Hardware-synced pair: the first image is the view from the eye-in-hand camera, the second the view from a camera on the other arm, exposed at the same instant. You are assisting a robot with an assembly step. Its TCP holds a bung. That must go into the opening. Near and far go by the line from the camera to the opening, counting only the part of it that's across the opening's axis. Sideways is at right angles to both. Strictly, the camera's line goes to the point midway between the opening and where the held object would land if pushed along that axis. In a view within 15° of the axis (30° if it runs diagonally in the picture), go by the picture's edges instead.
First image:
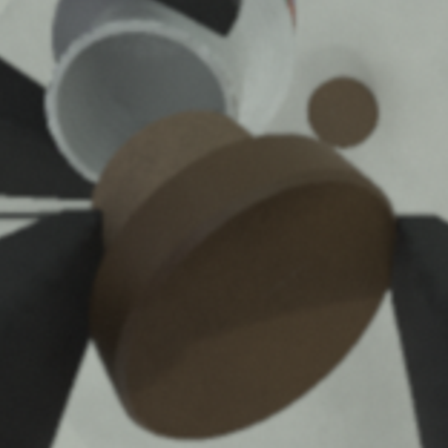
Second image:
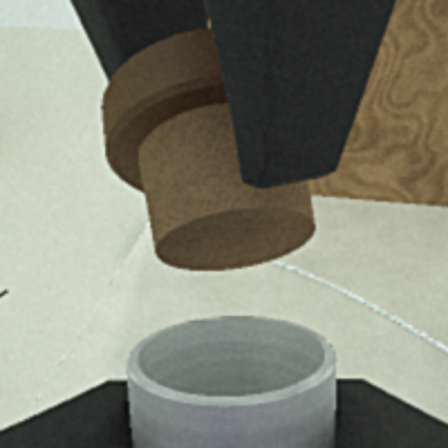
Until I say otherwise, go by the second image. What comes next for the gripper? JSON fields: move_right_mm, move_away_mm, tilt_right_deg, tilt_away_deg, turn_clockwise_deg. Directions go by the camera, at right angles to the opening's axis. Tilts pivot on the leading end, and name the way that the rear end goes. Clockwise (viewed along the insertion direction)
{"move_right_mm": -1.2, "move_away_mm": -10.3, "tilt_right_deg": 7, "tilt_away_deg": -34, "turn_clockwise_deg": 0}
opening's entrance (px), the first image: x=141, y=114
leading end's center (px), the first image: x=178, y=189
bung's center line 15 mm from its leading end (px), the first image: x=224, y=249
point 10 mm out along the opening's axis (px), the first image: x=128, y=139
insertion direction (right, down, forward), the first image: [0.04, -0.33, 0.94]
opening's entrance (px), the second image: x=231, y=351
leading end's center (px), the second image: x=236, y=243
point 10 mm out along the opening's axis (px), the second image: x=230, y=292
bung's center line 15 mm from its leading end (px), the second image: x=223, y=167
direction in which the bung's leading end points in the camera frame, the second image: [0.16, 0.94, -0.31]
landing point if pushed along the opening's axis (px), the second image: x=238, y=327
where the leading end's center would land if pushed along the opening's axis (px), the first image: x=191, y=145
